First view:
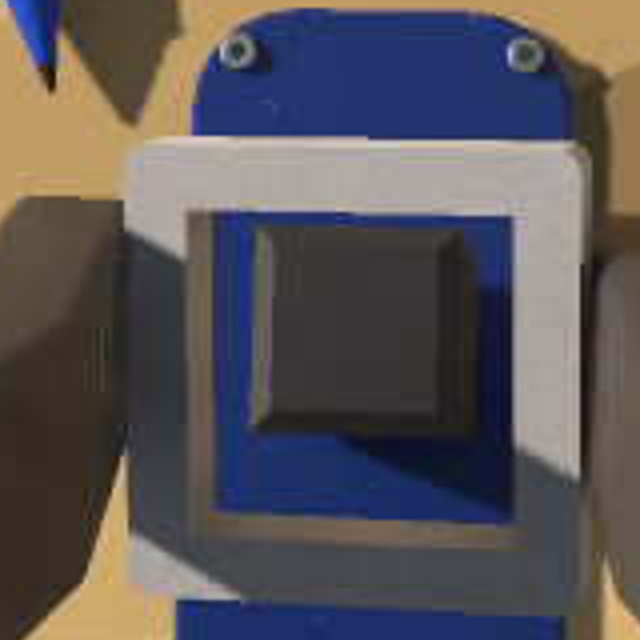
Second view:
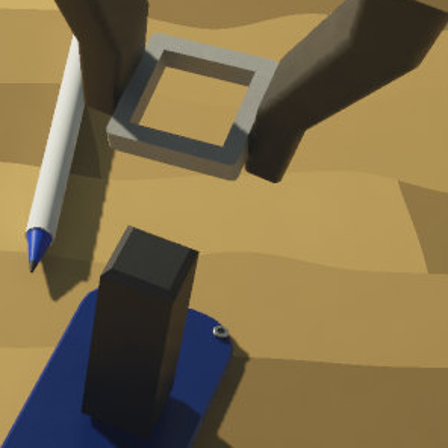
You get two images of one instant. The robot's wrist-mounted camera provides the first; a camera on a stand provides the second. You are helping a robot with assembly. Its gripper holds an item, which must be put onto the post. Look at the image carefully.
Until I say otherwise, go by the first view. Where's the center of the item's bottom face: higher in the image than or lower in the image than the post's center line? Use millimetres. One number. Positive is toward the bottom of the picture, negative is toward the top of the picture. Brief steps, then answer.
Leading end at (368, 361), post at (354, 329)
Gap along the axis ≈ 56.4 mm
Pushed straight on, it lands at (413, 382)
Its miss has a component of 53.0 px toward the bottom of the picture
Scale that way ≈ 11.2 px/mm
Offset = 53.0 / 11.2 = 4.7 mm
Final answer: 4.7
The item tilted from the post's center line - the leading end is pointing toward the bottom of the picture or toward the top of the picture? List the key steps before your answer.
Leading end at (368, 361)
10 mm back along its center line: (336, 390)
If it were straight, that would be at (356, 355)
The difference has a component of 34.4 px toward the bottom of the picture
At about 16.21 px/mm, that's 34.4 / 16.21 = 2.1 mm
Its back end leans asin(2.1 / 10) = 12° that way, so its leading end points toward the top of the picture
Final answer: up
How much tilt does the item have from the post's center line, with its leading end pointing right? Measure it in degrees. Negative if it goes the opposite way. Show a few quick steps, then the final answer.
Leading end at (368, 361)
10 mm back along its center line: (336, 390)
If it were straight, that would be at (356, 355)
The difference has a component of 20.9 px left
At about 16.08 px/mm, that's 20.9 / 16.08 = 1.3 mm
Its back end leans asin(1.3 / 10) = 7° that way, so its leading end points right
Final answer: 7
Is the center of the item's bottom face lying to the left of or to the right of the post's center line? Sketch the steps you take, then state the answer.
Leading end at (368, 361), post at (354, 329)
Gap along the axis ≈ 56.4 mm
Pushed straight on, it lands at (413, 382)
Its miss has a component of 58.6 px right
Scale that way ≈ 11.13 px/mm
Offset = 58.6 / 11.13 = 5.3 mm
Final answer: right
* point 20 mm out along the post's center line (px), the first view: (335, 317)
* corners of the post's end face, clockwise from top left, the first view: (274, 245), (439, 248), (435, 414), (269, 410)
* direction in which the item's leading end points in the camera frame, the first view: [0.19, -0.08, 0.98]
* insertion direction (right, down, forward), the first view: [0.07, 0.13, 0.99]
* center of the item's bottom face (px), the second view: (194, 113)
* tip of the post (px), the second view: (150, 258)
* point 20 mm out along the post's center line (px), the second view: (160, 203)
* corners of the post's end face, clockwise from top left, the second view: (133, 227), (190, 248), (168, 289), (111, 268)
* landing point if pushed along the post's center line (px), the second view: (165, 278)
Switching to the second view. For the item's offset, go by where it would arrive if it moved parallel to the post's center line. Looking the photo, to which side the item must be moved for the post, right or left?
Left
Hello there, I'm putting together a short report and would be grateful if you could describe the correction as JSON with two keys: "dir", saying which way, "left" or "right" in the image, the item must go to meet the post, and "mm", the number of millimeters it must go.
{"dir": "left", "mm": 4.2}
